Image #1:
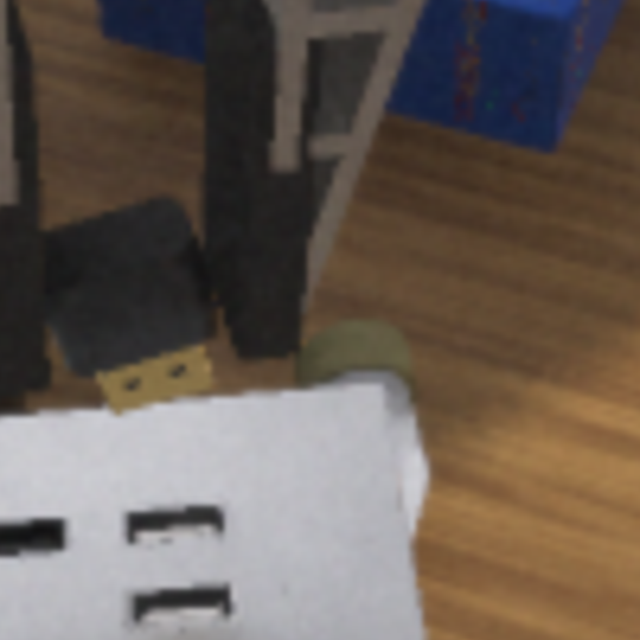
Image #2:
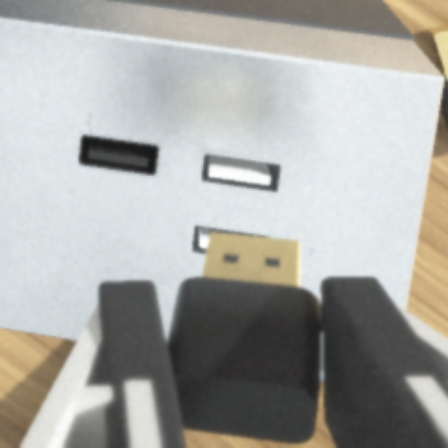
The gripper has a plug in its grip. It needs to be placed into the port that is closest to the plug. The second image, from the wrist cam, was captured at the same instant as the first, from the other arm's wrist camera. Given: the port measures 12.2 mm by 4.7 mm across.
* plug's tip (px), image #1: [159, 386]
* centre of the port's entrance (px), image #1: [174, 523]
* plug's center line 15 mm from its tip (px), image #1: [135, 317]
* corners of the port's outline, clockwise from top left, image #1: [123, 513], [221, 503], [224, 534], [126, 543]
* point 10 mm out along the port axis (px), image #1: [168, 474]
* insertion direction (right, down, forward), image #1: [0.03, 0.52, 0.85]
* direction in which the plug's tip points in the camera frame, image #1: [0.13, 0.35, 0.93]
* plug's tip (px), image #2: [254, 249]
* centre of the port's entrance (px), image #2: [240, 172]
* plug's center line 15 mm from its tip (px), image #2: [246, 322]
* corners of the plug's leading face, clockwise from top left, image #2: [209, 231], [300, 239], [300, 268], [210, 259]
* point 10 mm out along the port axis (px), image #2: [245, 198]
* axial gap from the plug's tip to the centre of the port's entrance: 26 mm
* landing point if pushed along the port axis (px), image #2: [240, 173]
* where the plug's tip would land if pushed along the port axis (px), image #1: [173, 524]
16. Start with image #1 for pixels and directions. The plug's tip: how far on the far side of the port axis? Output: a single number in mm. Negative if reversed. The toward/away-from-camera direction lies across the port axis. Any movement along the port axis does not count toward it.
0
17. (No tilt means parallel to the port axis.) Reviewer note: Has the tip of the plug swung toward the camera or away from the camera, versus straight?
The tip has swung 10° away from the camera.
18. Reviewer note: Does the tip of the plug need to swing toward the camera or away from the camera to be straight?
The tip needs to swing 10° toward the camera.
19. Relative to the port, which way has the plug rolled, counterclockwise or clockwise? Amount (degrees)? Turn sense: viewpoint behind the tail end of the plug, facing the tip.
8° counterclockwise
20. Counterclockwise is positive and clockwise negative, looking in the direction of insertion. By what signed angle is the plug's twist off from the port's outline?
+8°
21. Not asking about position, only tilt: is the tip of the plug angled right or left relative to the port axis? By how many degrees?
7° right
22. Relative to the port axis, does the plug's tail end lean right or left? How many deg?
7° left
